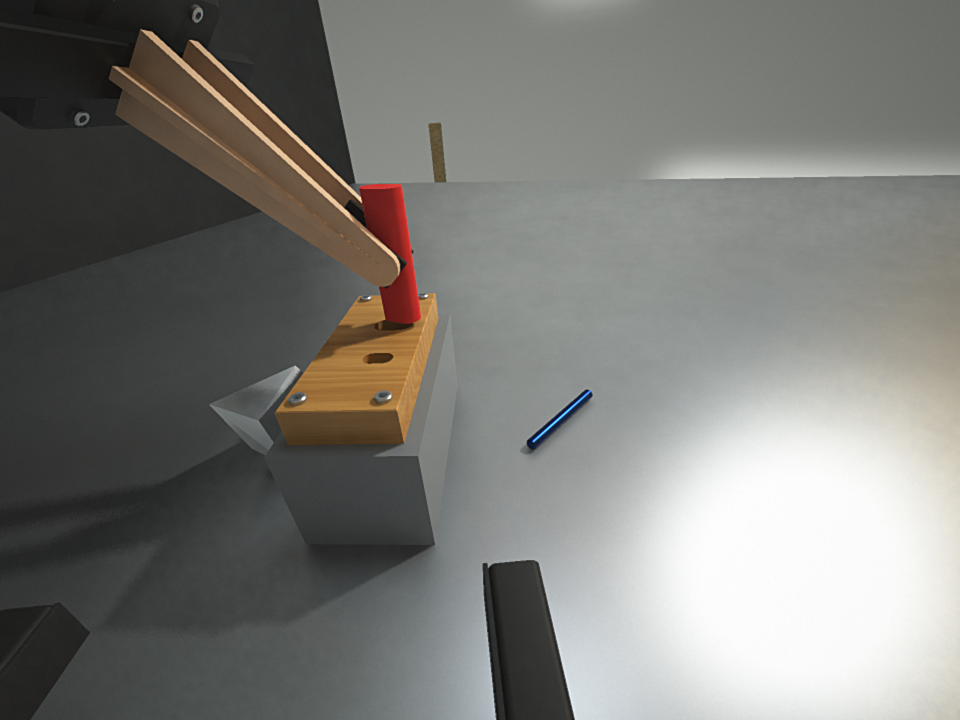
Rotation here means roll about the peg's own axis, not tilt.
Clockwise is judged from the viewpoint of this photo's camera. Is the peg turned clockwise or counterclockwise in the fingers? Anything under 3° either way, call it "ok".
Clockwise
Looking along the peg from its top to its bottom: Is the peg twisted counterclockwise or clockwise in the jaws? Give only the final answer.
Clockwise
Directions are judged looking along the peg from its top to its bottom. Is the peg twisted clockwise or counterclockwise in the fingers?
Clockwise
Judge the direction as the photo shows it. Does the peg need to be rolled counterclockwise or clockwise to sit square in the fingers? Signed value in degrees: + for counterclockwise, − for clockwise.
+21.6
